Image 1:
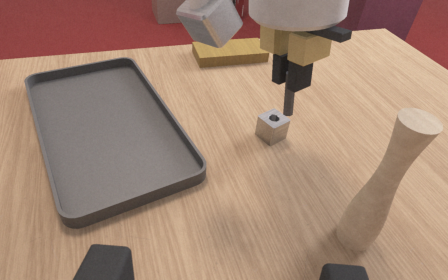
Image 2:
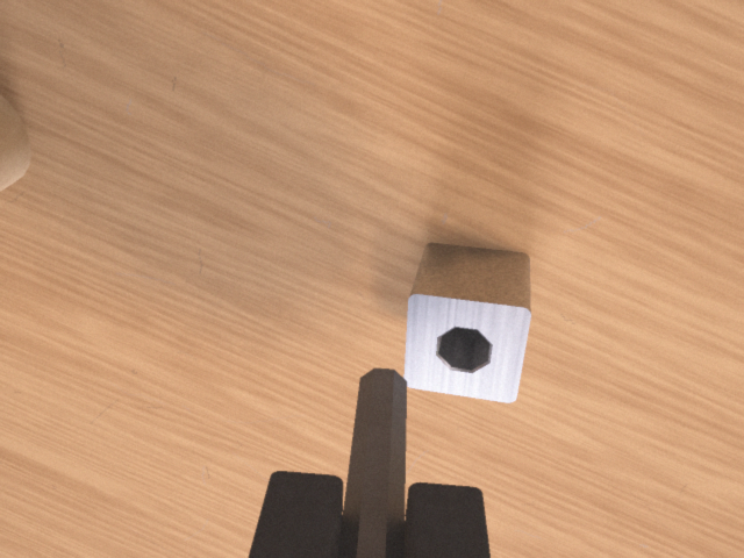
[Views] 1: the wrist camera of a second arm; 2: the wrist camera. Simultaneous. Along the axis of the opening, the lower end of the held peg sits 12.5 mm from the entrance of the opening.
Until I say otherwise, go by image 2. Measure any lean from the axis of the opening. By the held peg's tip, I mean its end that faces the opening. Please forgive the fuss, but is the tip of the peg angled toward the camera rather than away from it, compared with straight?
No
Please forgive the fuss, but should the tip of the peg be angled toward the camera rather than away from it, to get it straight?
Yes
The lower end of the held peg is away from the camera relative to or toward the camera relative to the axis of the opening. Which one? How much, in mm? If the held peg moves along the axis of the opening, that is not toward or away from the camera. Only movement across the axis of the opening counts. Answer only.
2.4 mm away
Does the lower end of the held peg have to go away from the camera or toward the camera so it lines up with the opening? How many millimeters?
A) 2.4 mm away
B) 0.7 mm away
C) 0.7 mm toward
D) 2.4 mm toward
D
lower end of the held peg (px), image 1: (287, 113)
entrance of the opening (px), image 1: (274, 117)
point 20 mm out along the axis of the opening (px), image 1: (278, 99)
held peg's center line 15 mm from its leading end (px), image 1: (289, 98)
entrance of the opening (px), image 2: (463, 350)
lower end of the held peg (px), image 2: (383, 387)
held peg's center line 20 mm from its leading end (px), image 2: (376, 477)
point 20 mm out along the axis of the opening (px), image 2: (453, 425)
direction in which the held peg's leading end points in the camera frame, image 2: [0.06, -0.48, 0.87]
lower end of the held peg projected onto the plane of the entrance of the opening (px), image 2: (396, 344)
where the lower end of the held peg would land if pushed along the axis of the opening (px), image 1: (285, 125)
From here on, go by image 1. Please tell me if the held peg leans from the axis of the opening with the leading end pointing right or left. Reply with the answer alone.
right
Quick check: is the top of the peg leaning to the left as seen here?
Yes.
